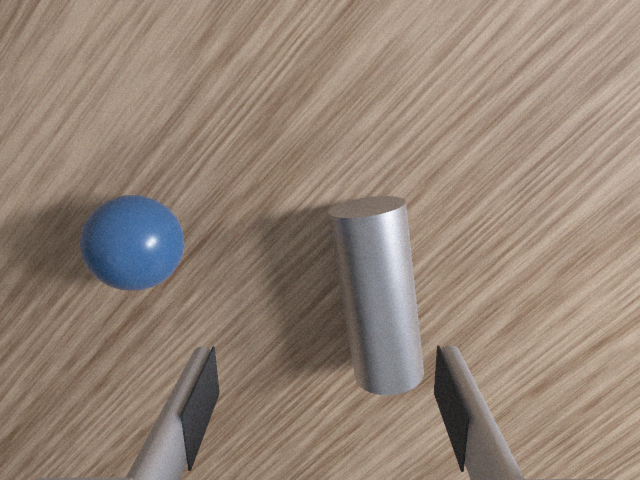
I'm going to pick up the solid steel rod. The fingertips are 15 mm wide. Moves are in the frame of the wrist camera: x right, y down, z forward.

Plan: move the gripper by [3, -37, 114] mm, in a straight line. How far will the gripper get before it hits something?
About 96 mm
